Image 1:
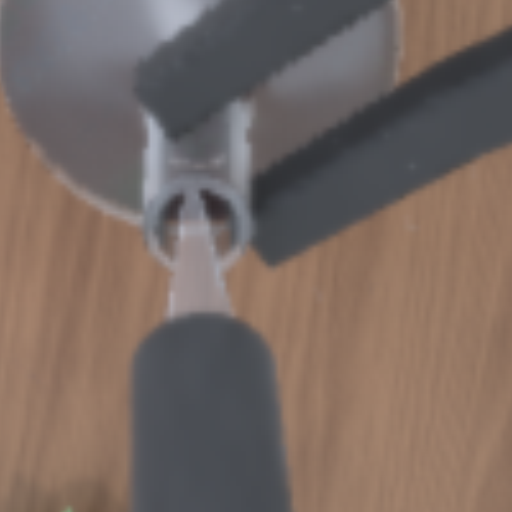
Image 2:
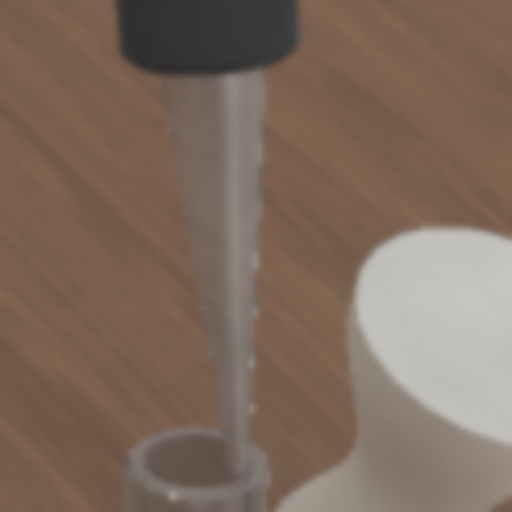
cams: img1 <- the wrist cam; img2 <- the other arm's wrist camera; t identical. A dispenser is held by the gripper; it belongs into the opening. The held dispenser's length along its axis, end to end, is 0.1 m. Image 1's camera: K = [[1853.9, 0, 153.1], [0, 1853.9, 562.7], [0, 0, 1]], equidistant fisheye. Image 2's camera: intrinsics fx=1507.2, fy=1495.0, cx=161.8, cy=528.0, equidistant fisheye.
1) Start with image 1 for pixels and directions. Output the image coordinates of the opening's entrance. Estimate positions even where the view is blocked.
[197, 228]

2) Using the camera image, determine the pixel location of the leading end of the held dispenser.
[192, 196]

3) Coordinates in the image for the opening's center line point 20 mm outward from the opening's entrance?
[196, 302]

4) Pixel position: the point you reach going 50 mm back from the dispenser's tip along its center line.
[207, 445]

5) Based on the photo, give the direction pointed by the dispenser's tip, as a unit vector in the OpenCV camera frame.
[-0.01, -0.62, 0.79]

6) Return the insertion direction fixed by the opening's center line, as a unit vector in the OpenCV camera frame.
[0.02, -0.54, 0.84]

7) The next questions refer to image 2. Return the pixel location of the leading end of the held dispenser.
[238, 470]

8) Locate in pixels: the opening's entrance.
[197, 460]

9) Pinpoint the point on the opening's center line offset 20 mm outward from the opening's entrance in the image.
[202, 252]

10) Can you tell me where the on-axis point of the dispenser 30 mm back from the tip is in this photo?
[216, 142]

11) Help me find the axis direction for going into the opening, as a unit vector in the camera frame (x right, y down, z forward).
[-0.01, 0.84, 0.54]

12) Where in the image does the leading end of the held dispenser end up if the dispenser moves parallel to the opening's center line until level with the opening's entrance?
[238, 472]

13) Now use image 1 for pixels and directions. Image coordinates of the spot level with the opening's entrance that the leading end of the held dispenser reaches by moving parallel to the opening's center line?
[192, 195]

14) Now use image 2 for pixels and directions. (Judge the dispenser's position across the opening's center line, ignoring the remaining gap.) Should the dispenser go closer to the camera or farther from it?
Farther

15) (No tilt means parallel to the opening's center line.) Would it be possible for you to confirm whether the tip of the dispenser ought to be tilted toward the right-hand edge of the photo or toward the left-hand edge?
It ought to be tilted toward the left-hand edge.

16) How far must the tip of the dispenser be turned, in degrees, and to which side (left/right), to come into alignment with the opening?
5 degrees, left

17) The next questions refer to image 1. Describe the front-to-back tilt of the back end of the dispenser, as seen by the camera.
Leaning away from the camera
